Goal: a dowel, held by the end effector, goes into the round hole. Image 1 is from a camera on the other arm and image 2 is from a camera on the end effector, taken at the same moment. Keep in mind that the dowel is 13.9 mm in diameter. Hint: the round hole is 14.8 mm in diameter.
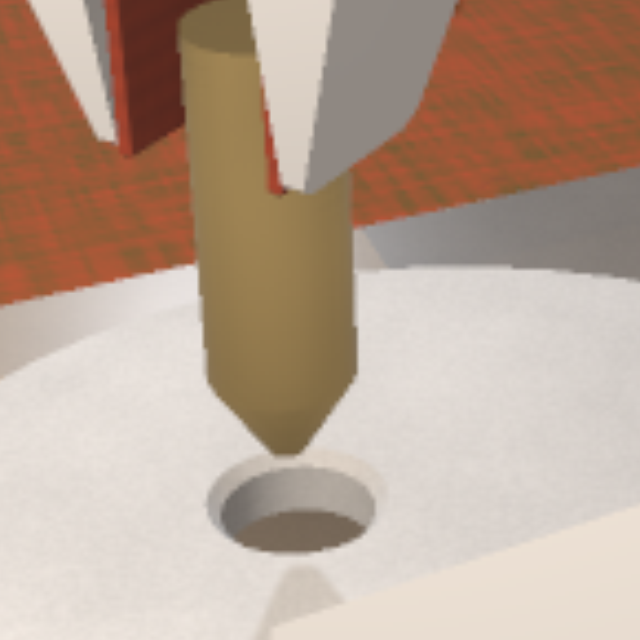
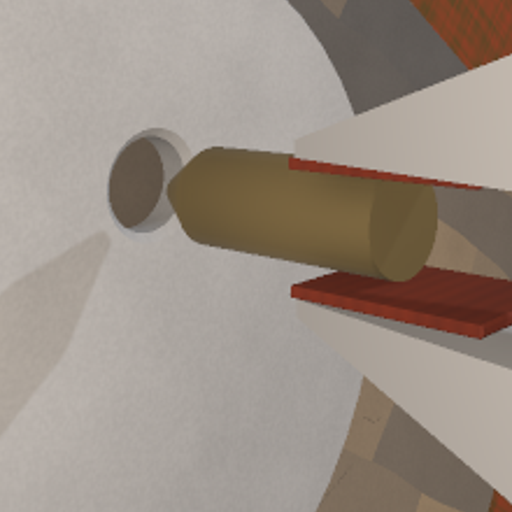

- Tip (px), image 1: (286, 446)
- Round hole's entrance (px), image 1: (297, 498)
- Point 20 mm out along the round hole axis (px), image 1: (286, 317)
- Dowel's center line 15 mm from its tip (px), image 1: (278, 307)
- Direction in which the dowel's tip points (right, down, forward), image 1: [0.03, 0.89, 0.45]
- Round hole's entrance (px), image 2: (153, 185)
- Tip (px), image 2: (175, 190)
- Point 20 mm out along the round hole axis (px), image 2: (244, 198)
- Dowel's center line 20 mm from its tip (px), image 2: (271, 203)
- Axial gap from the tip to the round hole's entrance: 7 mm
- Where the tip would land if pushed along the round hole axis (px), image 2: (147, 186)
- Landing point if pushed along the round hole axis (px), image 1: (290, 505)

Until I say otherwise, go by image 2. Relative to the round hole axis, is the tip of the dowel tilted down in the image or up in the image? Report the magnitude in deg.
0 deg

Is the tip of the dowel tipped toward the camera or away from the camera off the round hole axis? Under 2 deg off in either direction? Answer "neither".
neither

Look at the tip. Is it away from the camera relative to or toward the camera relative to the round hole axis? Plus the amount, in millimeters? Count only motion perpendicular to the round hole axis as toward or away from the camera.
Toward, 1 mm

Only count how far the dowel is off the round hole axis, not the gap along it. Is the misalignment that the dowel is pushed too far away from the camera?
No
